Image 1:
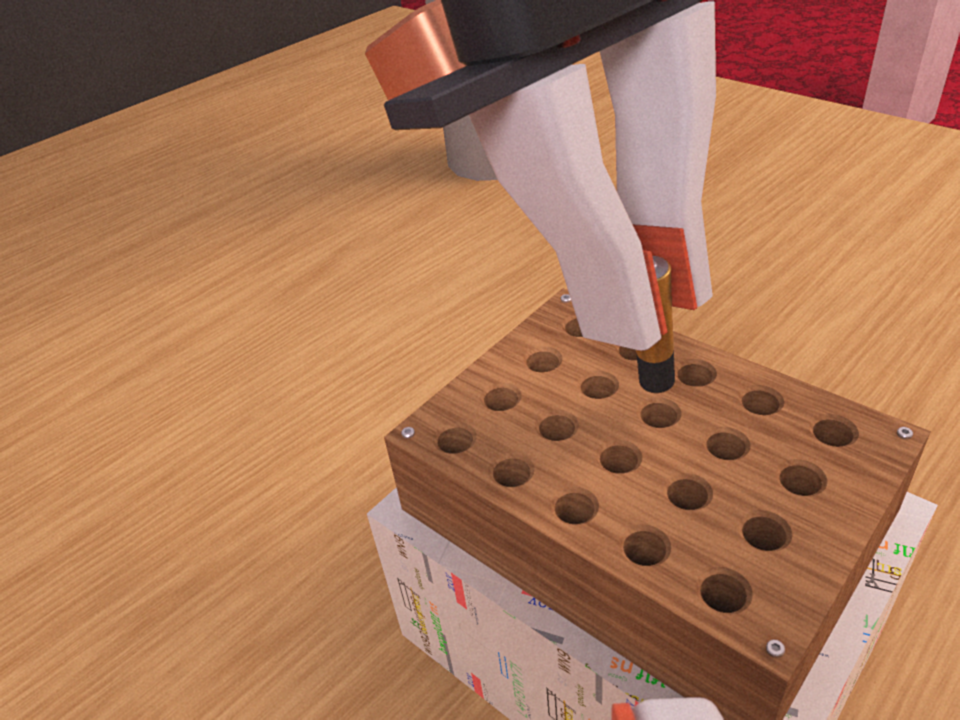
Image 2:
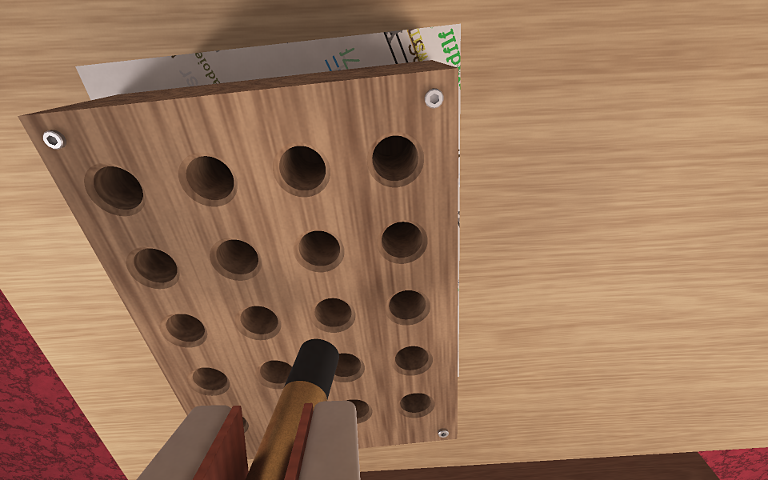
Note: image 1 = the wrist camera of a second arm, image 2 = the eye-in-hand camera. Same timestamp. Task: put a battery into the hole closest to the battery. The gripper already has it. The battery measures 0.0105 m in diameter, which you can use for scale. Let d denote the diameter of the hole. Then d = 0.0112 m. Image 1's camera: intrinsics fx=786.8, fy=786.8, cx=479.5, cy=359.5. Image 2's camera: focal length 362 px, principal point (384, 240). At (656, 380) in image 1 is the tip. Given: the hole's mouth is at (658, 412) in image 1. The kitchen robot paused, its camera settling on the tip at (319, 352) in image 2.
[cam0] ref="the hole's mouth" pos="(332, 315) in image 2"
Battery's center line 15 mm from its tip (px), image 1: (654, 345)
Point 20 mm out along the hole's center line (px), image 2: (326, 368)
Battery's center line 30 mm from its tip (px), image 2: (279, 470)
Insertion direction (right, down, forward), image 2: [-0.04, -0.48, 0.88]
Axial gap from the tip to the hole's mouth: 1.5 cm
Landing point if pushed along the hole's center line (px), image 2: (325, 315)
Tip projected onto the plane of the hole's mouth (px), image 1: (654, 416)
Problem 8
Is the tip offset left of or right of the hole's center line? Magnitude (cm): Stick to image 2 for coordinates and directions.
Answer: Left, 0.2 cm
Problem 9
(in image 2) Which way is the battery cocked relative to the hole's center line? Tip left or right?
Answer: Right
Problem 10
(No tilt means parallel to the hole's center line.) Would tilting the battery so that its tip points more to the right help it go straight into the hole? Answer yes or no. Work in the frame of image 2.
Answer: no
